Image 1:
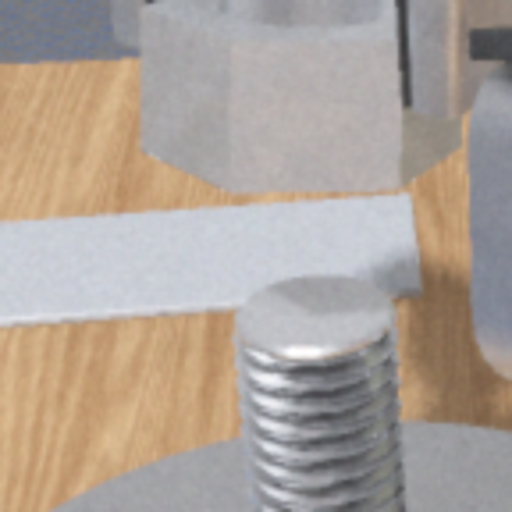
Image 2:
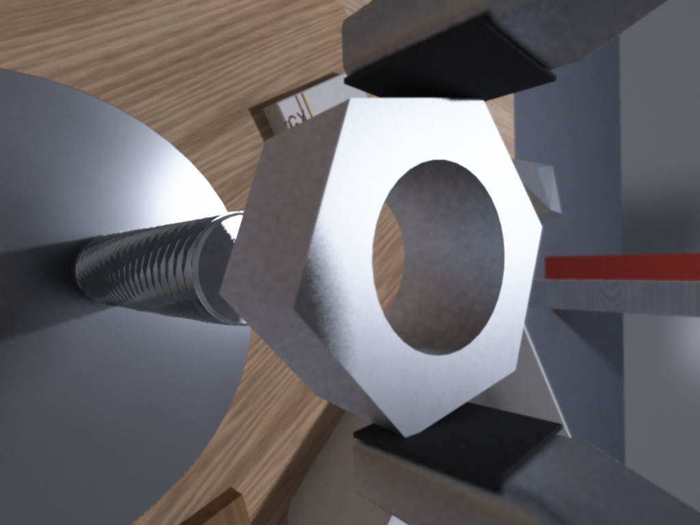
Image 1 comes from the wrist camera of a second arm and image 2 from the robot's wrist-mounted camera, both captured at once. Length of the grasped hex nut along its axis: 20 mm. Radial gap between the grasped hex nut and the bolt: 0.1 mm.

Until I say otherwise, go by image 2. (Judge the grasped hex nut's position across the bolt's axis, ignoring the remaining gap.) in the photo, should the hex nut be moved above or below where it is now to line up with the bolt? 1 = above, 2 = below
2
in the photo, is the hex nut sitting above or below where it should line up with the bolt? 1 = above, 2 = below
1
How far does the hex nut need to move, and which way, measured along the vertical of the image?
1.7 mm toward the bottom
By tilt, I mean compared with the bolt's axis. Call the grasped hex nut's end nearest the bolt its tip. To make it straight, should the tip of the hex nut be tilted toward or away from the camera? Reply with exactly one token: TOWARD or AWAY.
TOWARD
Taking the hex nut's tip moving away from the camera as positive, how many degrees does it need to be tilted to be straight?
-9°
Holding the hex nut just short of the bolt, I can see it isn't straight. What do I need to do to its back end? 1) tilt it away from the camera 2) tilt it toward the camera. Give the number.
1
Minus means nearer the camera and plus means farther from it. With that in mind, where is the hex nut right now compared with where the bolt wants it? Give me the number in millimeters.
+1.9 mm
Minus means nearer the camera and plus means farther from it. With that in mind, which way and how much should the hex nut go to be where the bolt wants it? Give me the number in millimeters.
-1.9 mm
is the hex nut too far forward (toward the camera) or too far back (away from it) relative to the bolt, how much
too far back, 1.9 mm
